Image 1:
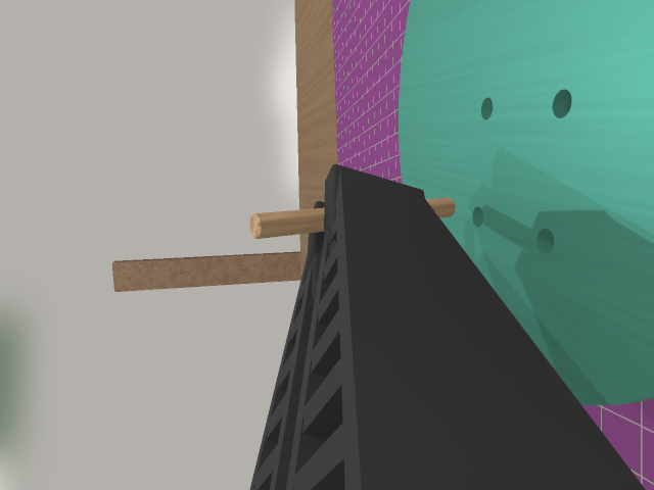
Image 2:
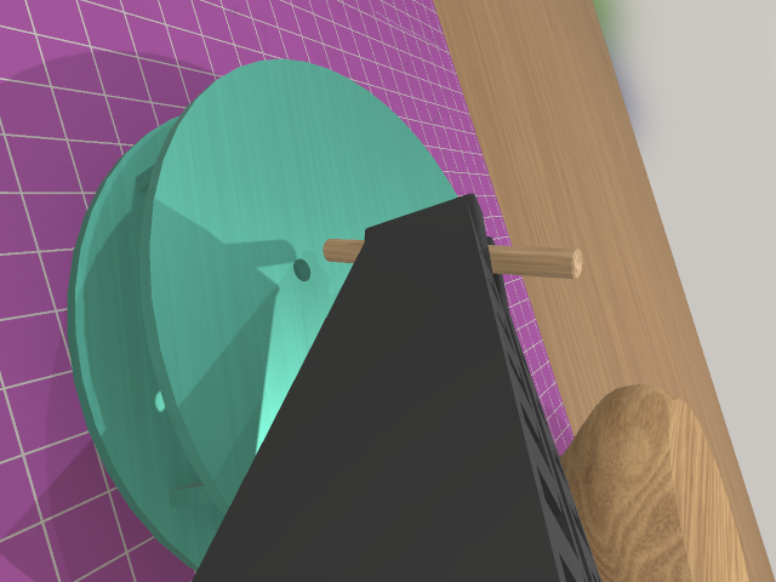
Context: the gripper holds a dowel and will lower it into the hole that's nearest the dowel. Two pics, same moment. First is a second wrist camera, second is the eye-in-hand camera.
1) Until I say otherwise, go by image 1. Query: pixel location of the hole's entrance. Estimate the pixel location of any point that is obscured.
[477, 216]
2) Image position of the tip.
[448, 207]
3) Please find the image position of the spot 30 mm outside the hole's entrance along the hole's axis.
[346, 222]
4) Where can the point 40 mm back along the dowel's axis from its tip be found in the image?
[289, 223]
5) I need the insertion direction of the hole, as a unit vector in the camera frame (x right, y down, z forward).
[0.98, -0.05, 0.20]
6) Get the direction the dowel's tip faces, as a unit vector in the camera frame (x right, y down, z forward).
[0.85, -0.11, 0.52]
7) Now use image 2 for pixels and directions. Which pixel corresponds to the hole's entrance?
[302, 270]
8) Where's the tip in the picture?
[329, 250]
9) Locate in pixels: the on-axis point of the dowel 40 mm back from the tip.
[531, 261]
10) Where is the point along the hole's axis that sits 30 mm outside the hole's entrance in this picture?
[431, 217]
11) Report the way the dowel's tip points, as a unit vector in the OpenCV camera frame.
[-0.81, -0.08, 0.58]
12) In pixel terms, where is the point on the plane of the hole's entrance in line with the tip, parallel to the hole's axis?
[307, 259]
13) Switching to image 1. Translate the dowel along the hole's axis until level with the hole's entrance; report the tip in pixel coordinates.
[473, 206]
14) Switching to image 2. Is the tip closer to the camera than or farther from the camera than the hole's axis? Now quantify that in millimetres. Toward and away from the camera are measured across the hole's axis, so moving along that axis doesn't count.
Farther, 2.7 mm
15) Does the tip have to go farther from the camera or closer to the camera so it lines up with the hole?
Closer
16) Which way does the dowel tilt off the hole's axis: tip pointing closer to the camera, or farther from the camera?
Farther
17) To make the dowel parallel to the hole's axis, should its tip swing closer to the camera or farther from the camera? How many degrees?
Closer, 7 deg
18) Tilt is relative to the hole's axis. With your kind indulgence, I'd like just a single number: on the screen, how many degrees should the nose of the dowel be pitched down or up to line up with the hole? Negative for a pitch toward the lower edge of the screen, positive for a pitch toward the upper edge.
-19°
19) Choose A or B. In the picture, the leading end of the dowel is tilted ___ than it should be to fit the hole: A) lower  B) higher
B
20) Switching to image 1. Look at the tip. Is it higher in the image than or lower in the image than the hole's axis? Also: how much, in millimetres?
Higher, 2.4 mm
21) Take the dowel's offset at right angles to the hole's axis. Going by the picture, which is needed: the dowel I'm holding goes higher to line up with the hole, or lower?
lower
